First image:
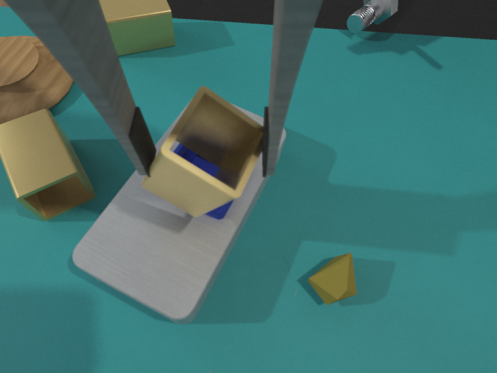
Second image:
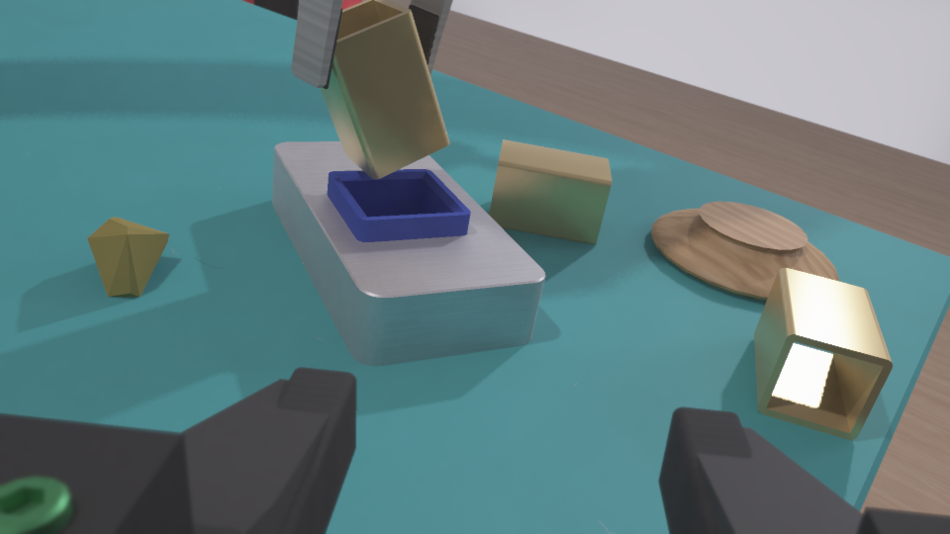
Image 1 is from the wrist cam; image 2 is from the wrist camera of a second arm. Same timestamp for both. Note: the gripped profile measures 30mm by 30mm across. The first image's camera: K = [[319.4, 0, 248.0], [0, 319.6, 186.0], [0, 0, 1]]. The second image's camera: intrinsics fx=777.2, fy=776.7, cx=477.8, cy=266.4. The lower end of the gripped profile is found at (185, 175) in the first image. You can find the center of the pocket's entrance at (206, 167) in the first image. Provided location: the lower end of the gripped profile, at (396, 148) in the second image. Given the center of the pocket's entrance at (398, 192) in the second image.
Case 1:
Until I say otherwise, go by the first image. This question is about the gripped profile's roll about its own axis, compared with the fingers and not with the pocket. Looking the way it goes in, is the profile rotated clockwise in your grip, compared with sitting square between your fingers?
Yes
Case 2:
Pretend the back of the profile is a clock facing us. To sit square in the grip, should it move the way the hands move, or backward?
It should move backward, 26°.
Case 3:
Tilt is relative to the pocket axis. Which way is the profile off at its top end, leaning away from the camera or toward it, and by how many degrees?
Toward the camera, 16°
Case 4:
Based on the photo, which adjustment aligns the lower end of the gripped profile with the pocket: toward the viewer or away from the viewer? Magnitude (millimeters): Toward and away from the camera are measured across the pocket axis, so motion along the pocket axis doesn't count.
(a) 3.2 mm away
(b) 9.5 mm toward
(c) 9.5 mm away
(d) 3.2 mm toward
c
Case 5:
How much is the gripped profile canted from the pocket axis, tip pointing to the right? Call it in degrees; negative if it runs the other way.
-18
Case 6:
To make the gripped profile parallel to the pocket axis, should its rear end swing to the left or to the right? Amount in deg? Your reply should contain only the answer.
Left, 18 degrees
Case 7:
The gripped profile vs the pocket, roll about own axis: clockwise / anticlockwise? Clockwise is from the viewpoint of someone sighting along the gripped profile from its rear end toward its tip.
Anticlockwise
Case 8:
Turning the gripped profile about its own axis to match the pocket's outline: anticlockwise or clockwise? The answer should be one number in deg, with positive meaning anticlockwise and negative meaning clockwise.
-4
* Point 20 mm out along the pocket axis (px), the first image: (205, 145)
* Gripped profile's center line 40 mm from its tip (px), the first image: (213, 147)
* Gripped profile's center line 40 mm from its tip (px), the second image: (359, 40)
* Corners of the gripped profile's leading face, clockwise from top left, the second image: (343, 153), (415, 120), (452, 143), (374, 181)
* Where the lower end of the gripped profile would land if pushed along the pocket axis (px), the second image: (393, 176)
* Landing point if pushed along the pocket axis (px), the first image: (186, 185)
